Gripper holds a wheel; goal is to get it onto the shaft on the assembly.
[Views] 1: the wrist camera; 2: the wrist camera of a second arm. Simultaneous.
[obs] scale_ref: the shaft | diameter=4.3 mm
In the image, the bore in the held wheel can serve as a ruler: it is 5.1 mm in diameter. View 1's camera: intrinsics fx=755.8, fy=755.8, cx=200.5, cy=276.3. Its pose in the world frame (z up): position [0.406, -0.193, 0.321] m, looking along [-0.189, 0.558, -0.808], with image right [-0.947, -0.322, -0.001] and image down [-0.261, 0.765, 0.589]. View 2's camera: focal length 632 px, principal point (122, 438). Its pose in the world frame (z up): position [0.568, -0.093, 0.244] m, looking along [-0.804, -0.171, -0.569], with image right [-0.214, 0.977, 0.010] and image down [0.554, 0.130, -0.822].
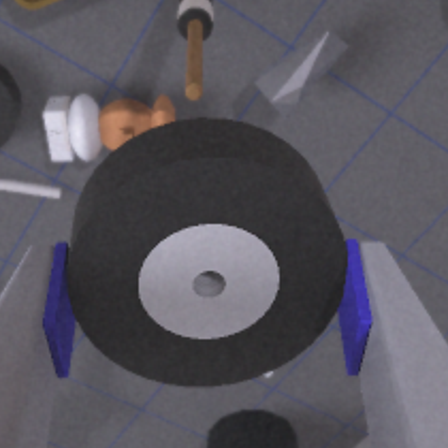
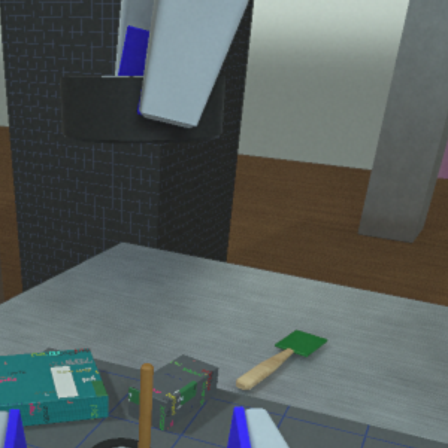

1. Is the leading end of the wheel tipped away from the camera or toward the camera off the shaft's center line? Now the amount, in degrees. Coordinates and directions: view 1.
Away, 1 deg
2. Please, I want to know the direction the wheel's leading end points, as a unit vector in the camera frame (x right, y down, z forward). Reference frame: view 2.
[0.01, 0.86, 0.50]
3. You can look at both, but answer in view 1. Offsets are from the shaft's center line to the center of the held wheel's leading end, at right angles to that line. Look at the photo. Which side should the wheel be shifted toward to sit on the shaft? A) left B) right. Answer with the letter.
A
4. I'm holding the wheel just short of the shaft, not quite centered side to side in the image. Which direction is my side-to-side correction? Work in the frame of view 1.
Leftward.
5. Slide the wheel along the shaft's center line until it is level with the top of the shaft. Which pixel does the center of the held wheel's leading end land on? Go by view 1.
(201, 79)
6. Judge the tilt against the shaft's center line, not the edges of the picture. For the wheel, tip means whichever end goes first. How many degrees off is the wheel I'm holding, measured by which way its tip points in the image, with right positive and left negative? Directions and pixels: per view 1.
-4°
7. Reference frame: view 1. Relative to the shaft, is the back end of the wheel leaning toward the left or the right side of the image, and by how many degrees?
Toward the right side, 4 degrees
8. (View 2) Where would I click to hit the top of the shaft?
(147, 364)
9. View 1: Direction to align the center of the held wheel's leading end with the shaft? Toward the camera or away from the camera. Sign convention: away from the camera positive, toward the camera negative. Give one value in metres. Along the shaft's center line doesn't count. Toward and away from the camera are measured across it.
0.0035
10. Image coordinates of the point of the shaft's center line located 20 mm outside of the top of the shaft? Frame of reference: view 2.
(149, 308)
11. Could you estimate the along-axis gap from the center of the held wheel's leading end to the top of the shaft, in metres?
0.0690 m
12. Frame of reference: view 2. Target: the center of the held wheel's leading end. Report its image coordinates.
(142, 136)
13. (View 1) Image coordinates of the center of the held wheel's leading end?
(201, 235)
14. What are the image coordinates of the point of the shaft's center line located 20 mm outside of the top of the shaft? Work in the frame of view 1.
(193, 128)
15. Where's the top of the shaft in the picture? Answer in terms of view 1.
(194, 93)
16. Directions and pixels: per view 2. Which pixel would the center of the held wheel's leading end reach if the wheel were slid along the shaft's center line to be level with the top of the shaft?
(136, 362)
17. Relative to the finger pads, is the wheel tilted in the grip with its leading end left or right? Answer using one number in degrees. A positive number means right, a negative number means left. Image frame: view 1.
-5
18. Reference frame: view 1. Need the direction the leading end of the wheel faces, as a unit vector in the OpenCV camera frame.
[-0.08, -0.58, 0.81]
